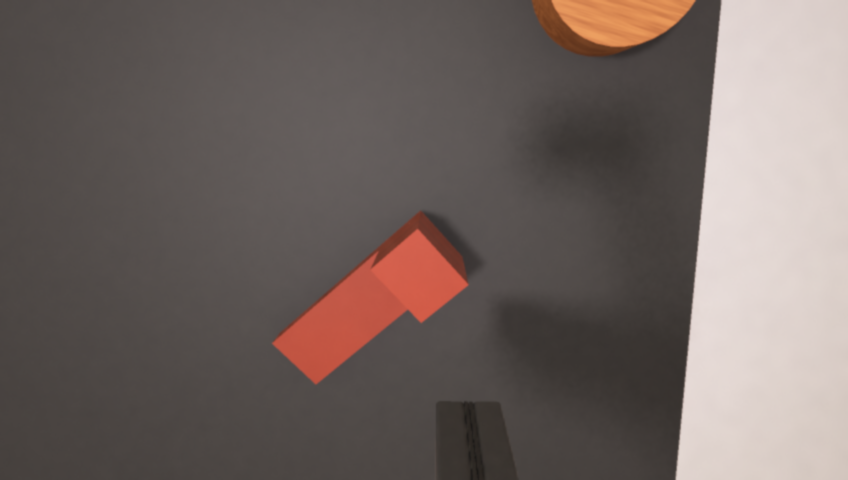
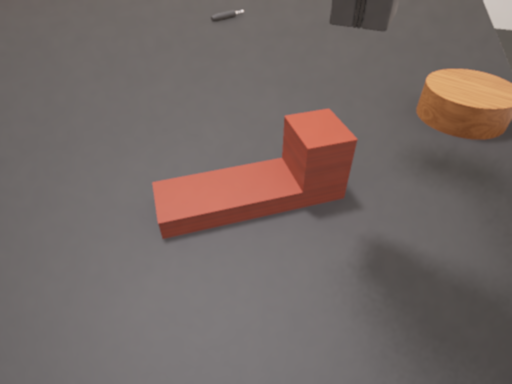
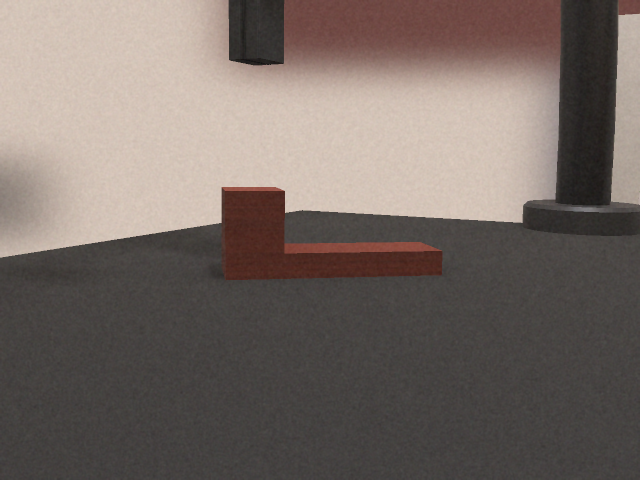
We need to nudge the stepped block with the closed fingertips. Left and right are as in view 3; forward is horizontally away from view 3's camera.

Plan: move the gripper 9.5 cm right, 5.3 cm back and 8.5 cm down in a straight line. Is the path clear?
Yes
